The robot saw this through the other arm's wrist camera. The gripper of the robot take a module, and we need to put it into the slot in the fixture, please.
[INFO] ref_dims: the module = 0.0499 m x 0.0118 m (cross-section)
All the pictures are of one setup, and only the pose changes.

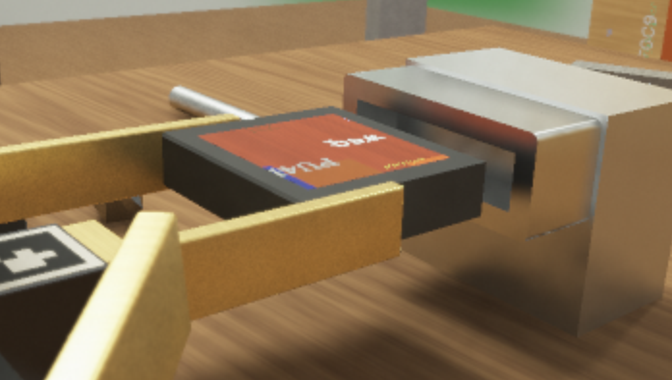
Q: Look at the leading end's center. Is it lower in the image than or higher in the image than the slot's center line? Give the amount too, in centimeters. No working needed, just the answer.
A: 0.00 cm

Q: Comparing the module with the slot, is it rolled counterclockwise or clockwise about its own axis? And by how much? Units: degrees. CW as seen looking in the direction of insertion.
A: 0 deg

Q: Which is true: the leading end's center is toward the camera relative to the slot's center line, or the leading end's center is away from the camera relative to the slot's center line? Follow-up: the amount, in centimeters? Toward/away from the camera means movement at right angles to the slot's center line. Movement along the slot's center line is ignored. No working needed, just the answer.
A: 0.00 cm

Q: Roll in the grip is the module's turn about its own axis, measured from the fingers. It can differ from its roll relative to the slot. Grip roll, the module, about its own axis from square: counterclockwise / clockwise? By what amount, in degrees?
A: 0 deg
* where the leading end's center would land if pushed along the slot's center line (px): [427, 151]

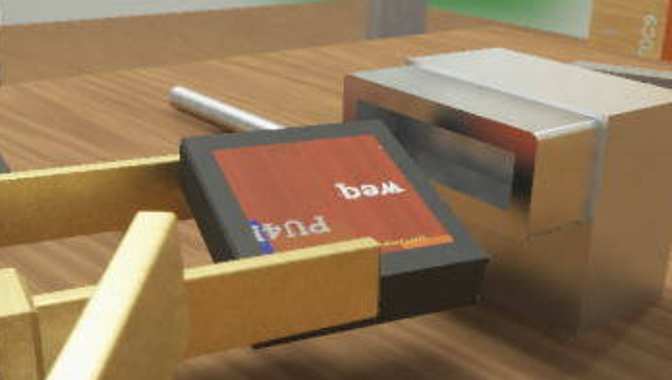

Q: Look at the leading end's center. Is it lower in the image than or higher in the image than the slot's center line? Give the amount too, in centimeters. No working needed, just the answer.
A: lower, 1.11 cm

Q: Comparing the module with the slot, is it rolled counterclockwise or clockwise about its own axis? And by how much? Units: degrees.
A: clockwise, 15 deg

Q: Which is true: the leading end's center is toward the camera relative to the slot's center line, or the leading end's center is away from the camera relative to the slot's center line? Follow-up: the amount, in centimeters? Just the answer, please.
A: toward, 1.10 cm

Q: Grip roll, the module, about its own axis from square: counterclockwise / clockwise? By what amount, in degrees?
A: clockwise, 15 deg
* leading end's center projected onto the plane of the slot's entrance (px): [472, 192]

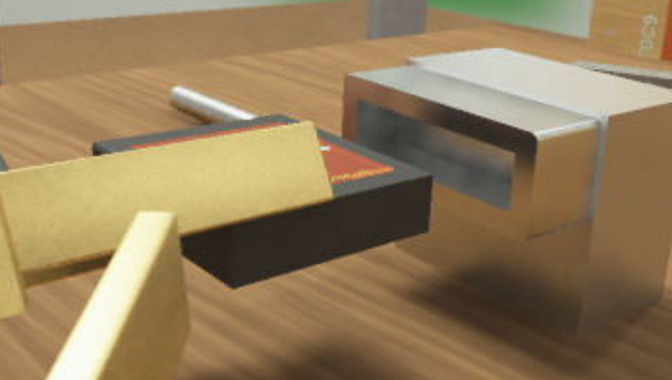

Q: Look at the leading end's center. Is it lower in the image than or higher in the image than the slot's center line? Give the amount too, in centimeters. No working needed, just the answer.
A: 0.00 cm

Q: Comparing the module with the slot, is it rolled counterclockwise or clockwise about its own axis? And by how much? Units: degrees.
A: 0 deg

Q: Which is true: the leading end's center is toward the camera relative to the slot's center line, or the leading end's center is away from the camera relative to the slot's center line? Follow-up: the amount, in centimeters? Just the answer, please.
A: 0.00 cm

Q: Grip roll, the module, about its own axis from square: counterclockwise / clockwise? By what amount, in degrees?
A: clockwise, 29 deg
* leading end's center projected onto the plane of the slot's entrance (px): [427, 151]

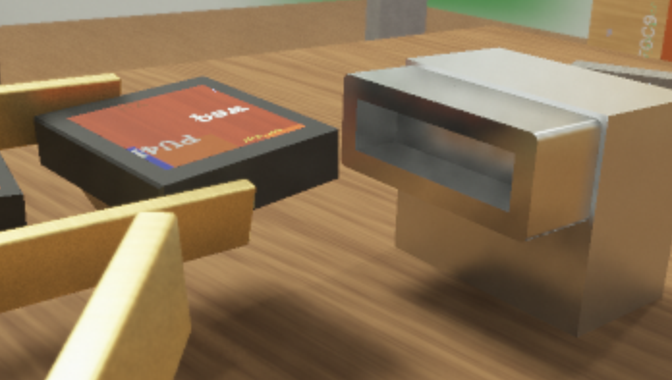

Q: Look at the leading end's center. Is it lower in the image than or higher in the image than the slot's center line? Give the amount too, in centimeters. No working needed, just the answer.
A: higher, 1.31 cm

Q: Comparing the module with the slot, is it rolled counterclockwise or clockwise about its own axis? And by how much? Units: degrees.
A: clockwise, 2 deg

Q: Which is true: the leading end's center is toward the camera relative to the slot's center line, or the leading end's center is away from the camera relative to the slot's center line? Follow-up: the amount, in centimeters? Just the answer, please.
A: away, 3.14 cm

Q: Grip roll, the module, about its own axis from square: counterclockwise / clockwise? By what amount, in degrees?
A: counterclockwise, 8 deg
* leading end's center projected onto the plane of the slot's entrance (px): [335, 112]

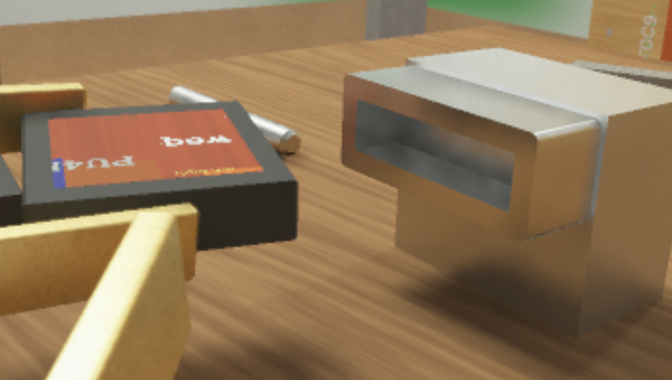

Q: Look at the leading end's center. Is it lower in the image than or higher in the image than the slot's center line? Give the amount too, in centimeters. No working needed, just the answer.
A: higher, 0.45 cm

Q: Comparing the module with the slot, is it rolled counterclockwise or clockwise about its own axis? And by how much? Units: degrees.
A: clockwise, 2 deg

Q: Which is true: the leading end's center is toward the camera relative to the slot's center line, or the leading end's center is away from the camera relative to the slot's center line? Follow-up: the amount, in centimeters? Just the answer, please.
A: away, 0.58 cm

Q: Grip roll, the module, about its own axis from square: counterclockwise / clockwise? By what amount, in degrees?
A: counterclockwise, 7 deg
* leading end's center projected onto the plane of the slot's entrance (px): [407, 135]

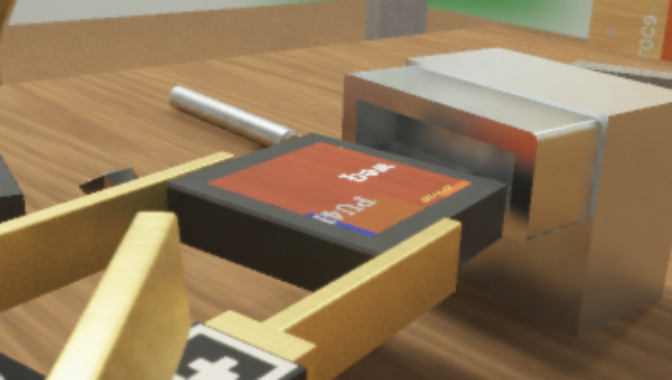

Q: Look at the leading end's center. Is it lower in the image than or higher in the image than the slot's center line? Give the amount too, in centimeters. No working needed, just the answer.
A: lower, 0.54 cm

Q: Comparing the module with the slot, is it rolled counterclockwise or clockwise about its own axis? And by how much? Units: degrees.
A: clockwise, 1 deg

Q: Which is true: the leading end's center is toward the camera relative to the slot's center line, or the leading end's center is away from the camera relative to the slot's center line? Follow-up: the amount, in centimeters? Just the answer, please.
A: toward, 0.20 cm

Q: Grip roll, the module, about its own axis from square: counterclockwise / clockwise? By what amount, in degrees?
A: 0 deg
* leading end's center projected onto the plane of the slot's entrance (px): [438, 173]
